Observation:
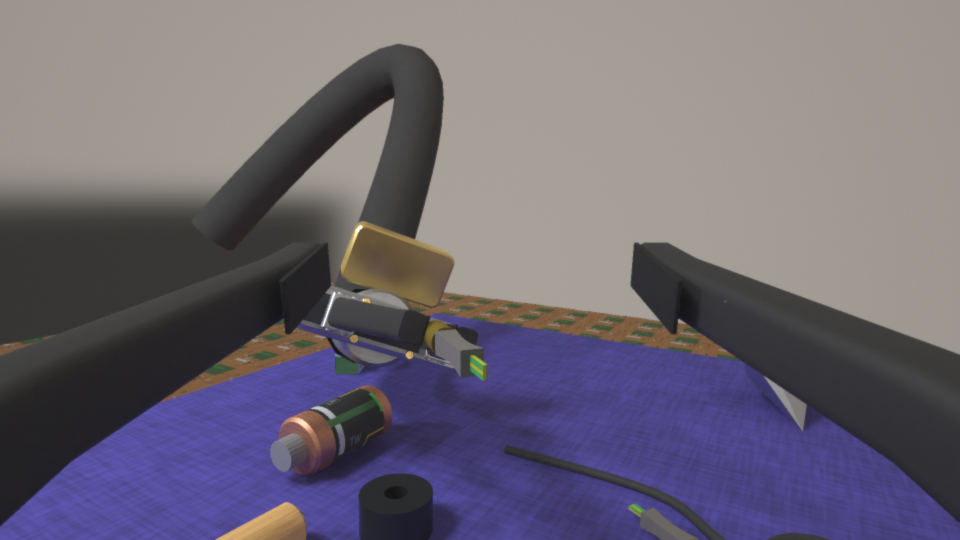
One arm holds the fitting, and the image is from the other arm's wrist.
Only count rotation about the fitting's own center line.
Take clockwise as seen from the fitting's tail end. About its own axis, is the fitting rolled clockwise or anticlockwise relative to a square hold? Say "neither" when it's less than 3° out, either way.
clockwise
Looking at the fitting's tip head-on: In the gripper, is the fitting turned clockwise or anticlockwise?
anticlockwise
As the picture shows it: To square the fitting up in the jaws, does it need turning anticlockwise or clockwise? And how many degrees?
clockwise, 21°
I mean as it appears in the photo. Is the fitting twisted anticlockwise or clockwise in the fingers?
anticlockwise
